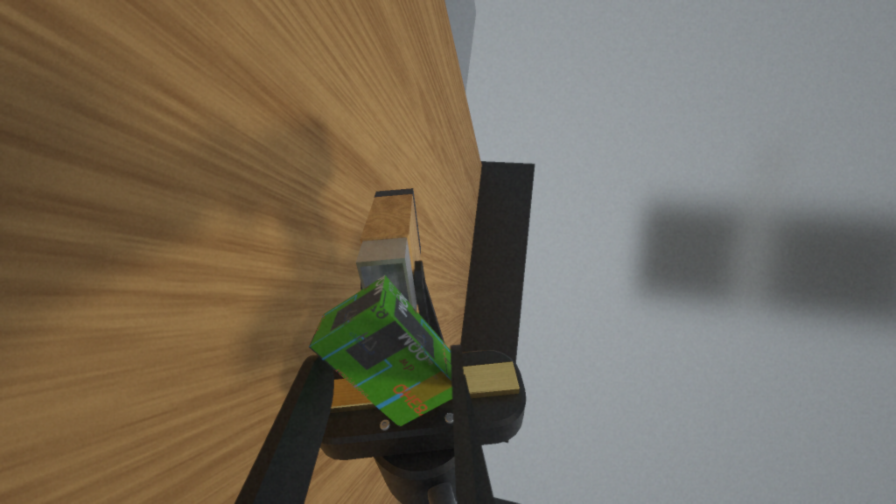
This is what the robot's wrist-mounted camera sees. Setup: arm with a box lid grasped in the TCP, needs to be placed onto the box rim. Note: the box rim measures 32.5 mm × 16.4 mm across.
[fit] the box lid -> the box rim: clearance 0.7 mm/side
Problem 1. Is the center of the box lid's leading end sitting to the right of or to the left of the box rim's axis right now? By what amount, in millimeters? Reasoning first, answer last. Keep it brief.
Leading end at [394, 336], box rim at [388, 297]
Gap along the axis ≈ 18.4 mm
Pushed straight on, it lands at [398, 298]
Its miss has a component of 10.3 px to the right
Scale that way ≈ 2.81 px/mm
Offset = 10.3 / 2.81 = 3.7 mm
Answer: 3.7 mm right

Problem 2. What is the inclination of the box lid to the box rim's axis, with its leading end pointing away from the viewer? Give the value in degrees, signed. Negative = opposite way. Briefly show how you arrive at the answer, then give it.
If it were straight, the box lid would be seen about 46° from end-on
It's seen about 40° from end-on
Its back end leans 46 - 40 = 6° toward the viewer, so its leading end points away from the viewer
Answer: 6

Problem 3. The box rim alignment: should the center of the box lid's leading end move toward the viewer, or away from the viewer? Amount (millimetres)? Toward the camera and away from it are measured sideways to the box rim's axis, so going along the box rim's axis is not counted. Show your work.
Leading end at [394, 336], box rim at [388, 297]
Gap along the axis ≈ 18.4 mm
Pushed straight on, it lands at [398, 298]
Its miss has a component of 0.1 px away from the viewer
Scale that way ≈ 2.17 px/mm
Offset = 0.1 / 2.17 = 0.0 mm
Answer: 0.0 mm

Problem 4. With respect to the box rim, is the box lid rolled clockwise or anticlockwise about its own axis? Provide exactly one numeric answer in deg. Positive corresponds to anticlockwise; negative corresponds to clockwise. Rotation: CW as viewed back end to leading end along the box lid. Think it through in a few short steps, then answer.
Across its leading end, its midline runs from [365, 353] to [424, 319]
Matched to the box rim, that would run from [357, 340] to [430, 332]
So it's rolled about 29° anticlockwise
Answer: 29

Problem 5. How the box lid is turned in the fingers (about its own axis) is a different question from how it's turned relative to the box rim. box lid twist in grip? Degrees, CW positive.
-29°

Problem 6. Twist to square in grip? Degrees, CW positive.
+29°

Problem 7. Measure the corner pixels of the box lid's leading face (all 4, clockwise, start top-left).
[323, 313], [385, 274], [457, 357], [401, 388]

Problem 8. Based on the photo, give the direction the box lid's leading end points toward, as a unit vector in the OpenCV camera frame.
[-0.09, -0.41, 0.91]

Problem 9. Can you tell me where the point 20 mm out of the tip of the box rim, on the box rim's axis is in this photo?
[381, 339]

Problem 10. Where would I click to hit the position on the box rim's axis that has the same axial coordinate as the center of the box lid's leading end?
[382, 335]

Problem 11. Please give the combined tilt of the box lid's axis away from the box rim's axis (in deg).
6
